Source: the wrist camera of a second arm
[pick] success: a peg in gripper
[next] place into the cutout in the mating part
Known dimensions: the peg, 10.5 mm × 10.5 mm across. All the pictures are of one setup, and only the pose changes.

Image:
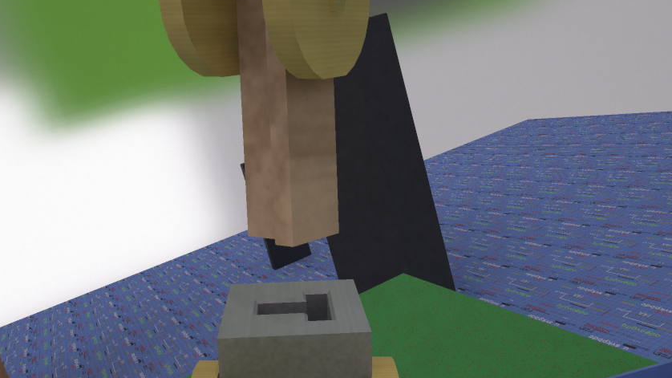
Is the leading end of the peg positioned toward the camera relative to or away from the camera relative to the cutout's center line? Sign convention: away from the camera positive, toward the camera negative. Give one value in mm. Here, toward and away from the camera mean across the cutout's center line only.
-4.4
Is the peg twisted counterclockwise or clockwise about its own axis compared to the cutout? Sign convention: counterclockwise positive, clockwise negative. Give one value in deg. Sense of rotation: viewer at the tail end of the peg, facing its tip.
-39
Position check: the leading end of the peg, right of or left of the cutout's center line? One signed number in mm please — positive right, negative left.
-0.5
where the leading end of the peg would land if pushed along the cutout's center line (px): (290, 317)
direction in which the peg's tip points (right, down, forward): [0.04, 0.99, 0.10]

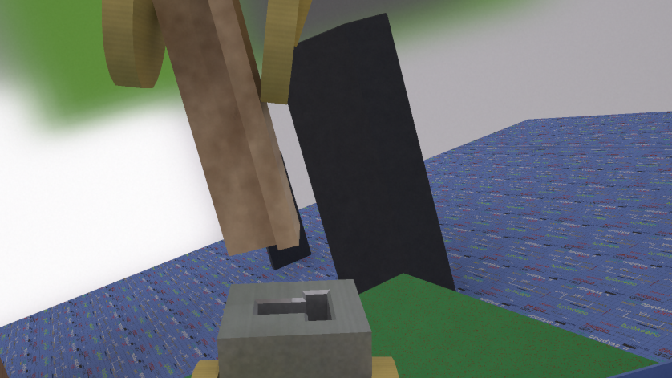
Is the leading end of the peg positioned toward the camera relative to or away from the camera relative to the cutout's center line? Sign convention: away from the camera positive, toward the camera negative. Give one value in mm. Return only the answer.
-0.1
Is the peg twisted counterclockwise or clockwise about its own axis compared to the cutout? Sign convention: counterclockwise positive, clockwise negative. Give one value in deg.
-2
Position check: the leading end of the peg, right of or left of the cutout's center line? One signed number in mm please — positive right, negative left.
-3.8
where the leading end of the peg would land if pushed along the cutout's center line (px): (268, 306)
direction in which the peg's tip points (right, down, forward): [0.25, 0.95, 0.19]

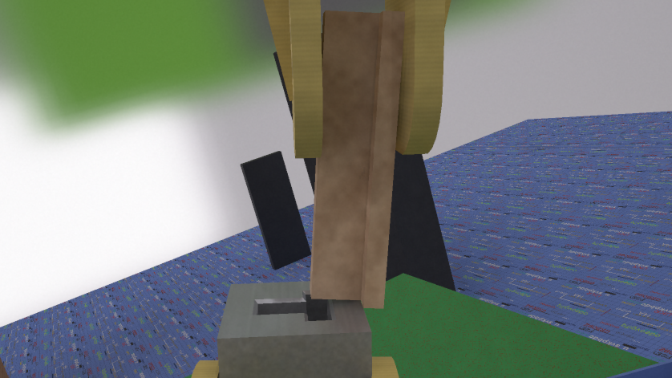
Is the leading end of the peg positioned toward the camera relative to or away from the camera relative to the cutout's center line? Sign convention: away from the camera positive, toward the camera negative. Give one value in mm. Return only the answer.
2.6
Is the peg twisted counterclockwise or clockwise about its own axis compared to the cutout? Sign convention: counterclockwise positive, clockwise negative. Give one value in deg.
0
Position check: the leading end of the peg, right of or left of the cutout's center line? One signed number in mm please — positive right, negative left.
7.9
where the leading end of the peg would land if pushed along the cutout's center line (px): (344, 297)
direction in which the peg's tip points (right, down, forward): [-0.04, 0.98, 0.19]

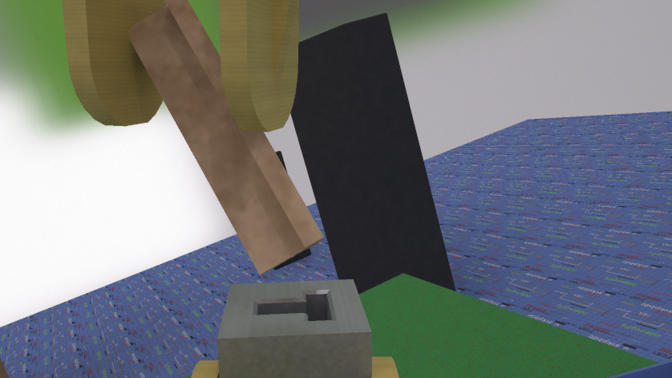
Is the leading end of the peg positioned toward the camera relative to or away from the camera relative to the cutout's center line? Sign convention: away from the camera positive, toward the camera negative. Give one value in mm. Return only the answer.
-1.9
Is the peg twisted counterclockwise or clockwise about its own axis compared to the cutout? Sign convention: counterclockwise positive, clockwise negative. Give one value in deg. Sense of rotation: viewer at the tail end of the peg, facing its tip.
1
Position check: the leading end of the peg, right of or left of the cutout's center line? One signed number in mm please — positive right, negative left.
0.2
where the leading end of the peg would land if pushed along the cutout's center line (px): (294, 310)
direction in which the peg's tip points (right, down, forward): [0.50, 0.86, -0.13]

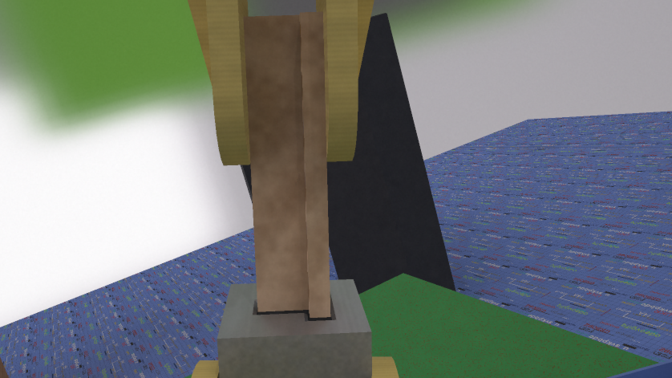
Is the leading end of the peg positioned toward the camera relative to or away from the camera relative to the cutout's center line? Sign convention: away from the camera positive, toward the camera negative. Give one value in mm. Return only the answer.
0.0
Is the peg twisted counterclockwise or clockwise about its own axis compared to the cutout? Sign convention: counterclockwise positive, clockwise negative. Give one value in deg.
0
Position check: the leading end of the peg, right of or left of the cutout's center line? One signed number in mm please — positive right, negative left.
0.0
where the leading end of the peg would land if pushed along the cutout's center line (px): (293, 305)
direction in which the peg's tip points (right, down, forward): [0.03, 0.98, 0.18]

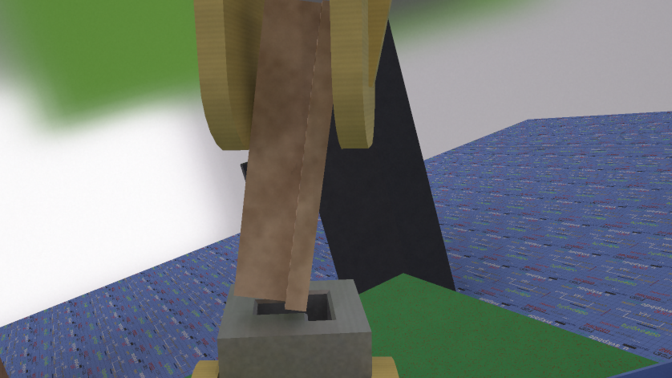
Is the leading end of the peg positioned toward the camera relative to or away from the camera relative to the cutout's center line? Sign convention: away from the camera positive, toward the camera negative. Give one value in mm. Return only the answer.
-0.7
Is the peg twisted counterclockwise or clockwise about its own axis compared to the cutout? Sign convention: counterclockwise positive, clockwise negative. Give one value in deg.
-1
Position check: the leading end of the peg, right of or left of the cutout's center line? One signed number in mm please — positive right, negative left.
-3.4
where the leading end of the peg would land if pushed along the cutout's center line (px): (271, 308)
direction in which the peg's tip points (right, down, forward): [-0.12, 0.98, 0.18]

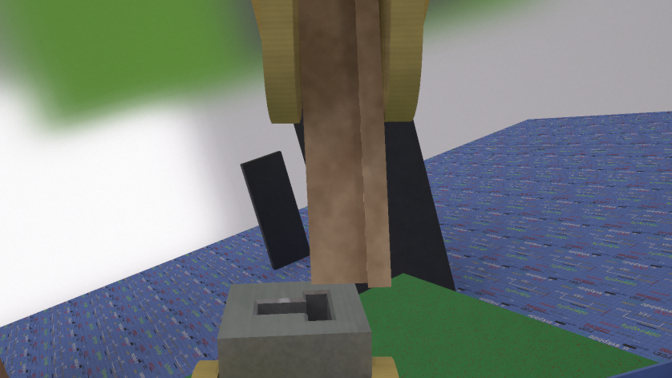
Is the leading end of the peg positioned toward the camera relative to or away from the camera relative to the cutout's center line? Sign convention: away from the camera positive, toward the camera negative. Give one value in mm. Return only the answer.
-6.4
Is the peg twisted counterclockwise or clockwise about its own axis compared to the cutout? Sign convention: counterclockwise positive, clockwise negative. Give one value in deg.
-6
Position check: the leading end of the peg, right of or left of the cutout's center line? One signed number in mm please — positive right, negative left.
8.4
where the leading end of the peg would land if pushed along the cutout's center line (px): (351, 321)
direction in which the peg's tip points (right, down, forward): [0.05, 1.00, 0.03]

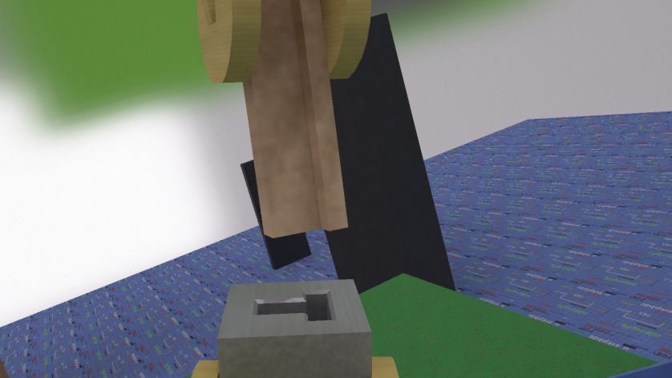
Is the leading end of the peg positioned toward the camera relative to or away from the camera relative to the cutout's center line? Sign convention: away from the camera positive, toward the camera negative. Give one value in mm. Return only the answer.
1.2
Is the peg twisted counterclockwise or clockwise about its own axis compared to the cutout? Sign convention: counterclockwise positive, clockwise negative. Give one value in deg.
19
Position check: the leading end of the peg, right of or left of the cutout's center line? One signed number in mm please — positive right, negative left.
1.7
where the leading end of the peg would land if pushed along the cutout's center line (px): (304, 302)
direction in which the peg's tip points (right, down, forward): [0.13, 0.99, 0.10]
